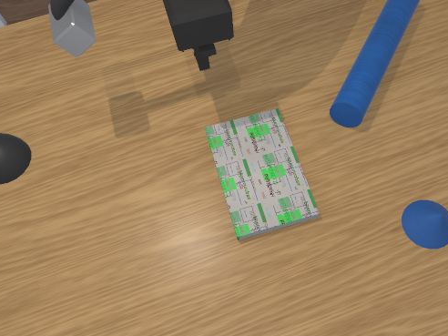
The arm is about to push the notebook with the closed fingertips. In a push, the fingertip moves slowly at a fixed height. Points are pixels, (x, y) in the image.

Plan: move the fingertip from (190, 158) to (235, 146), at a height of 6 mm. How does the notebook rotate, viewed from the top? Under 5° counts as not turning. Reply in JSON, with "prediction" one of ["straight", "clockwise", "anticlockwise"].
{"prediction": "clockwise"}
